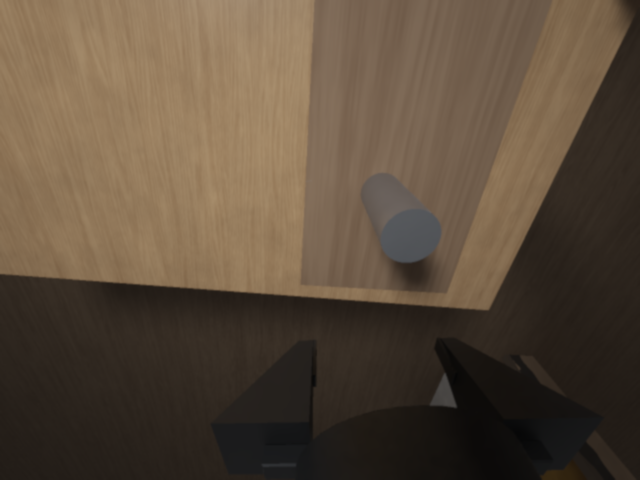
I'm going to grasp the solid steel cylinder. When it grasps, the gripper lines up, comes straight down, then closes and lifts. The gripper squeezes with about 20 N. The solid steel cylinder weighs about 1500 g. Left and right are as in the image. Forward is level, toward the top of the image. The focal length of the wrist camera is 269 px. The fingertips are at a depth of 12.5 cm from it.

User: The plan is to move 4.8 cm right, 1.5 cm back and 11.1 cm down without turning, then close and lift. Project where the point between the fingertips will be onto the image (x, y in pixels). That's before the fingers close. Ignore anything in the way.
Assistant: [406, 252]

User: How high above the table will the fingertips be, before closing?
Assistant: 9.7 cm

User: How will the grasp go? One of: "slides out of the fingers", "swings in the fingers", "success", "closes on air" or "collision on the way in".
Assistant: slides out of the fingers
